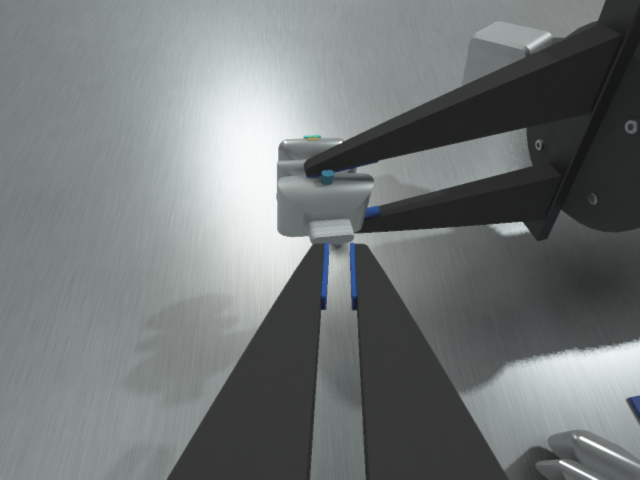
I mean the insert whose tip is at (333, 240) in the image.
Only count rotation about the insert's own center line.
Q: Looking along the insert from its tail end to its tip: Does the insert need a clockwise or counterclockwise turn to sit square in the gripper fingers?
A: Clockwise
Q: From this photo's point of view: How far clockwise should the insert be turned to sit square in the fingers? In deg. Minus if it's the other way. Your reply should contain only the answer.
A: -14
